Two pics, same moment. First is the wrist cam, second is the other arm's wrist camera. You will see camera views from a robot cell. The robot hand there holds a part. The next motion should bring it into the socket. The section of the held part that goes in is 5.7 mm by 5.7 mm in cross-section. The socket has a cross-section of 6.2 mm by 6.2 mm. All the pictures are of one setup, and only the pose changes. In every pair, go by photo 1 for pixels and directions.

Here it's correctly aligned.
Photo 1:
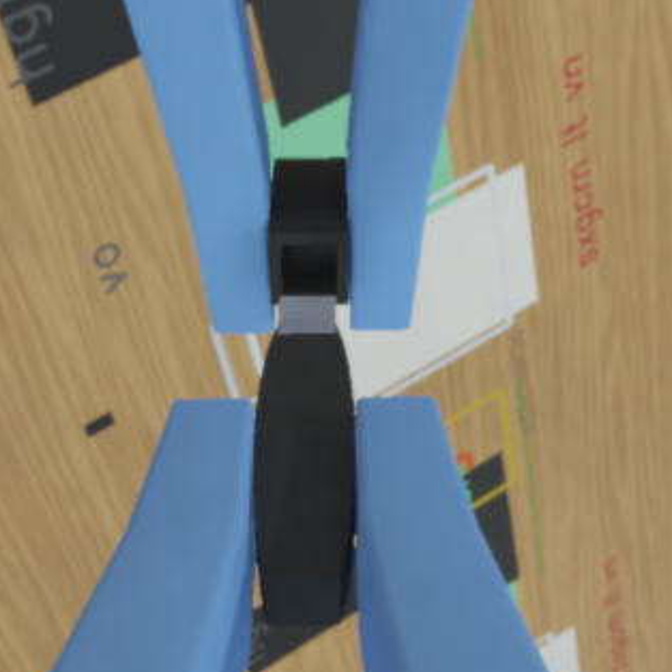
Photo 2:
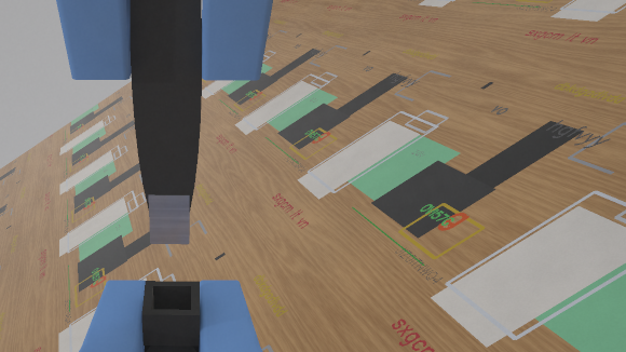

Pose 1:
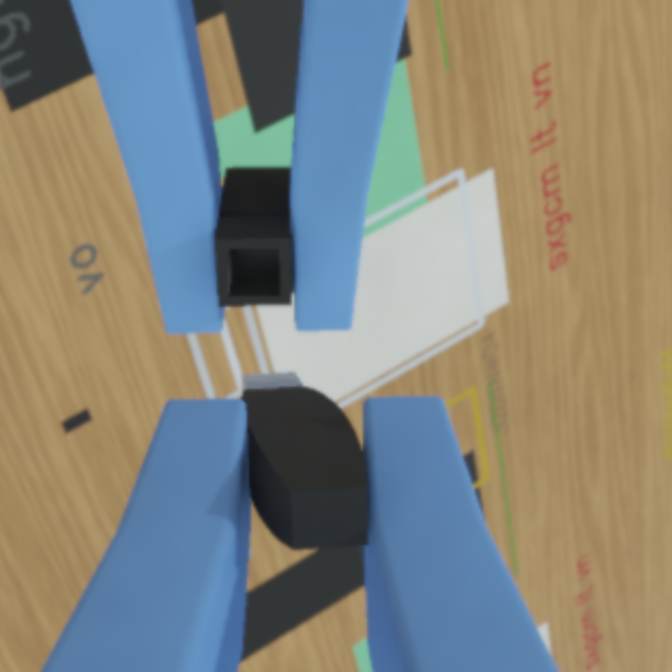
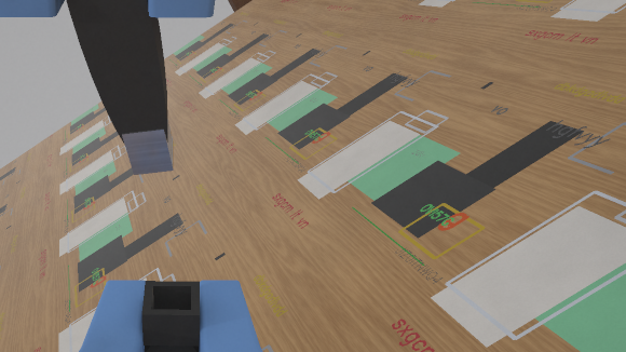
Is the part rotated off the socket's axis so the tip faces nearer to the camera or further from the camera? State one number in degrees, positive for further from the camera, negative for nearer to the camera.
20

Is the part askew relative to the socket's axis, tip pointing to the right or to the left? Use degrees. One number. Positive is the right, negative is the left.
-6

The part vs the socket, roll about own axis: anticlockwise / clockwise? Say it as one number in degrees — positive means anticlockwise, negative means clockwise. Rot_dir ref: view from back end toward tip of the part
0

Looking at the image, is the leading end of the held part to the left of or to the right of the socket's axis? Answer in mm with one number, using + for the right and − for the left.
3

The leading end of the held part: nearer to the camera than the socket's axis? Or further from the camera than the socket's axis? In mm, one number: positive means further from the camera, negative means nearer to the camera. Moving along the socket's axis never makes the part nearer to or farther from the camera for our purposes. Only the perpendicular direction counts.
4

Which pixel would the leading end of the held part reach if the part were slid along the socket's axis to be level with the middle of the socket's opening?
(274, 302)

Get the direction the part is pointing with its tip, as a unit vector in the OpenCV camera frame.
[-0.15, -0.20, 0.97]

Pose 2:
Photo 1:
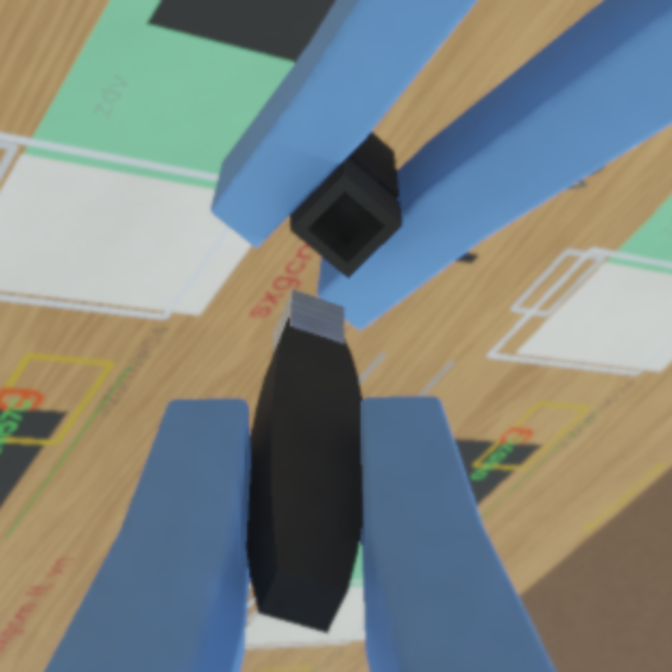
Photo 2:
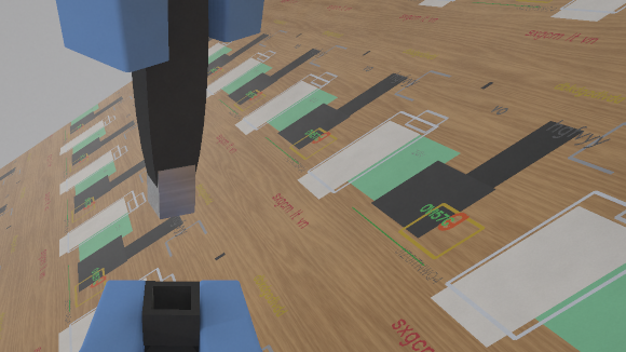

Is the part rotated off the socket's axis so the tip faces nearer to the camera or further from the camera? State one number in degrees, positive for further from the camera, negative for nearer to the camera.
0

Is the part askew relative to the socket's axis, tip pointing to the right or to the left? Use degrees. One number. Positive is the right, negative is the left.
0

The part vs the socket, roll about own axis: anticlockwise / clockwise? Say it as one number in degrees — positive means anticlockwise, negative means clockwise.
22

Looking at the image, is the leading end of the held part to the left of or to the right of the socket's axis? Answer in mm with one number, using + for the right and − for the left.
-4

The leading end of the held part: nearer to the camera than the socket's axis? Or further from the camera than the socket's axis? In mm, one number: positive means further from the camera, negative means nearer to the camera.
5

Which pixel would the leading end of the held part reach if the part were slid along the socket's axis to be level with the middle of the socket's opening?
(309, 265)

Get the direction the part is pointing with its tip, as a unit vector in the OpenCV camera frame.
[-0.01, -0.52, 0.85]
